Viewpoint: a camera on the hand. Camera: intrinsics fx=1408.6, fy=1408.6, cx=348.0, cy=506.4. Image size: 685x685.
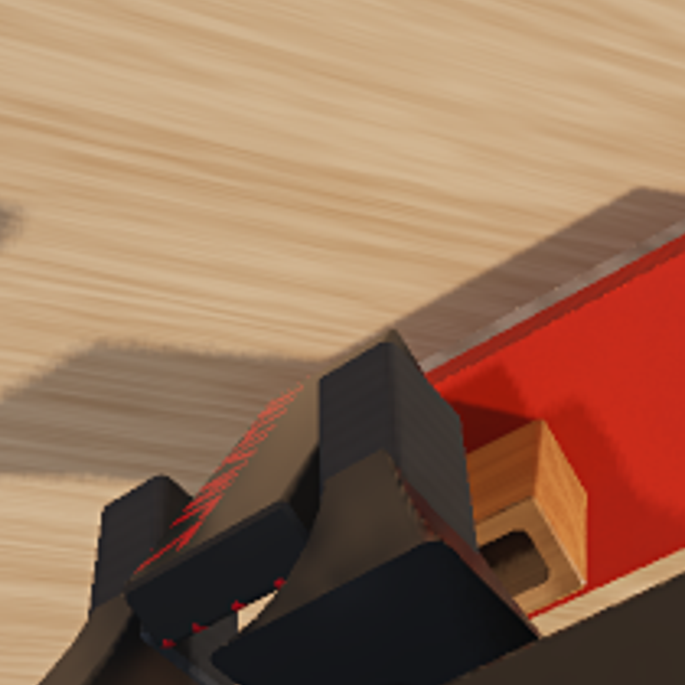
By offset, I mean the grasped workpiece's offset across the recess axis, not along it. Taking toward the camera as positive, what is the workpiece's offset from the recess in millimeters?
22.3 mm
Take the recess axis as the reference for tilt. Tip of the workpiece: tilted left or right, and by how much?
Right by 2°
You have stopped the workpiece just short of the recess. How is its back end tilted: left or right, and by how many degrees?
Left, 2°
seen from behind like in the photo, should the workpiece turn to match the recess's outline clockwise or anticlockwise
clockwise
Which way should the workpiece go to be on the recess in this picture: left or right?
right
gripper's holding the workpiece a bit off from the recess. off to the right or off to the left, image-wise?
to the left
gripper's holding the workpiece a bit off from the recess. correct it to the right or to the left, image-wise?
to the right
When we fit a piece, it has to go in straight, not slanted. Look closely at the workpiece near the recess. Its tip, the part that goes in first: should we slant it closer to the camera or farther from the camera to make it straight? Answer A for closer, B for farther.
B
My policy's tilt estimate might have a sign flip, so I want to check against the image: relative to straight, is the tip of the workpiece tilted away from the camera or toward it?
The tip is tilted toward the camera.
